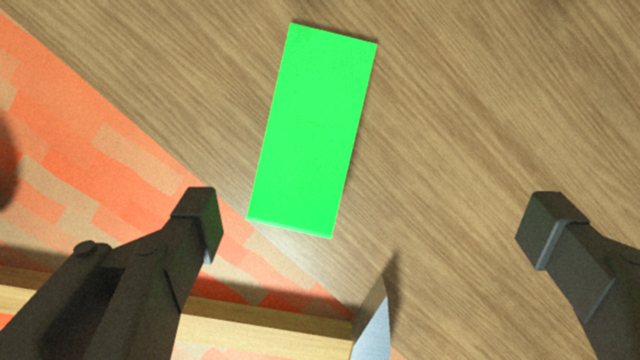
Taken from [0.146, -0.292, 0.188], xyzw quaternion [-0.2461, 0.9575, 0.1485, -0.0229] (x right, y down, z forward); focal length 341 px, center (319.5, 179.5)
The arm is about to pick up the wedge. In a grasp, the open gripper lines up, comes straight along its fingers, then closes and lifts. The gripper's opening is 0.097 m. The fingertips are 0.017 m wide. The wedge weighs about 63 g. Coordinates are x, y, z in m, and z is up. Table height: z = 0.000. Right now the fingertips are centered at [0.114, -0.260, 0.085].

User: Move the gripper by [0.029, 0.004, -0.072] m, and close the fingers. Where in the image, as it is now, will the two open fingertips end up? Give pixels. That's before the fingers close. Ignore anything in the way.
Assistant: [209, 138] and [397, 140]

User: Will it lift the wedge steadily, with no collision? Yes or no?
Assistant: Yes
